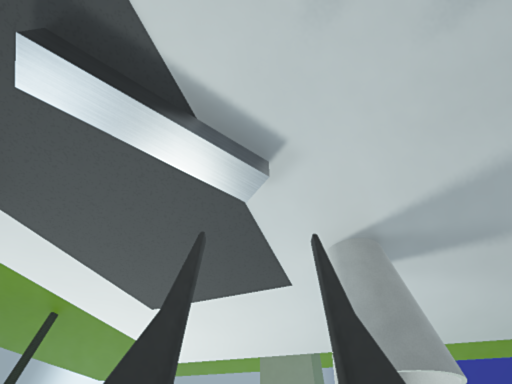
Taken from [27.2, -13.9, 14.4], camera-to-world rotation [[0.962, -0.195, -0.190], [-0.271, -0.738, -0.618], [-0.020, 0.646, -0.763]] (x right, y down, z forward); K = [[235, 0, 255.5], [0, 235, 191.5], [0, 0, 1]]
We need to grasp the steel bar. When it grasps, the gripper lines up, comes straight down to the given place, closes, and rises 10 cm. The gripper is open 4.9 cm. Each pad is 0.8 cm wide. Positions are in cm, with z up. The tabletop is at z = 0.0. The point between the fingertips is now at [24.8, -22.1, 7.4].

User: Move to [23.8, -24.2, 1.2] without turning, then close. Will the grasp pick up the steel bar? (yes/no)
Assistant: no

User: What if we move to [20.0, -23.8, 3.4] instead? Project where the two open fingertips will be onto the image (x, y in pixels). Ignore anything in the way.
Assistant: [161, 214] and [233, 216]

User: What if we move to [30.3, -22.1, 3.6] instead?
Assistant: [312, 164] and [403, 165]

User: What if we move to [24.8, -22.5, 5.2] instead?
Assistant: [216, 207] and [305, 209]

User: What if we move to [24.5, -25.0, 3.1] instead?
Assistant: [229, 212] and [301, 213]
